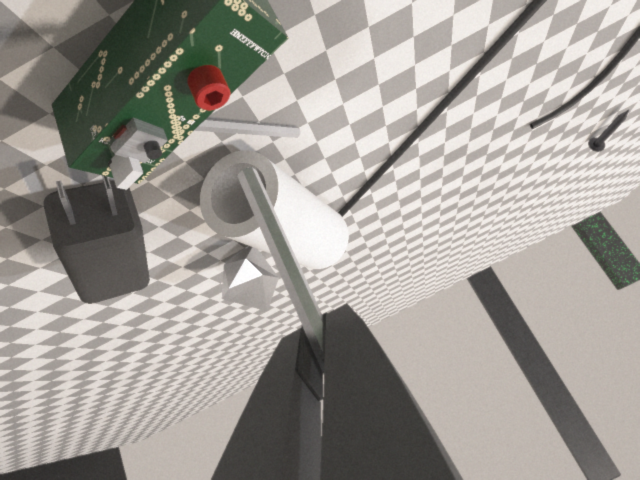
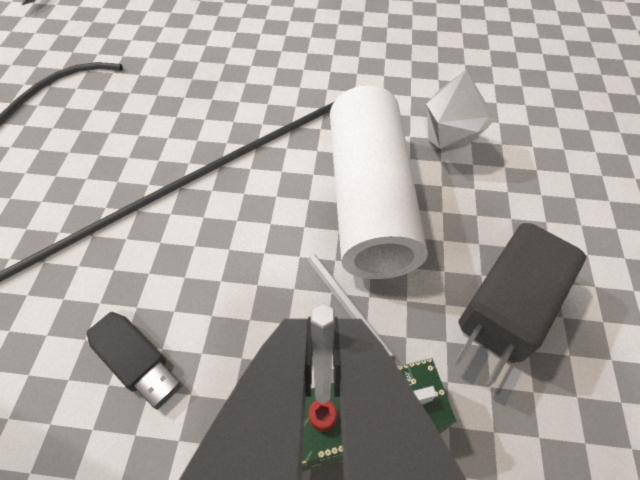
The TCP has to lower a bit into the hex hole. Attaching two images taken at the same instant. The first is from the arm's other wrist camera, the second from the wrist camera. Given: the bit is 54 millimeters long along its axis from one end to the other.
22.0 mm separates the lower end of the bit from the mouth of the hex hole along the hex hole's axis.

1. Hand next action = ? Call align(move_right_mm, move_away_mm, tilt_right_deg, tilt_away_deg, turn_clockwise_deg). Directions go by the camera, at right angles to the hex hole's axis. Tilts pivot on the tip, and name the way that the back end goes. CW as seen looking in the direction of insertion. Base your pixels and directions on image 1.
align(0.0, -0.1, 0, 0, -14)
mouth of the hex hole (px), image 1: (213, 98)
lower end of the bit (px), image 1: (246, 172)
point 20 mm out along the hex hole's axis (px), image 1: (243, 165)
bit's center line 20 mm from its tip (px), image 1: (281, 250)
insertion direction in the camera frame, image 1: [-0.41, -0.84, 0.35]
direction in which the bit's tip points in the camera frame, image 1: [-0.41, -0.84, 0.35]
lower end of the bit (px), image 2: (322, 395)
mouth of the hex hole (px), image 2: (322, 413)
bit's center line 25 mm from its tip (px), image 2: (322, 367)
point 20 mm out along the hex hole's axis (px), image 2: (322, 397)
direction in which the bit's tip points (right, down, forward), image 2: [0.00, 0.53, 0.85]
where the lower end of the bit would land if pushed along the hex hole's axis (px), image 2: (322, 412)
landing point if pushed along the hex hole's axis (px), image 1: (213, 98)
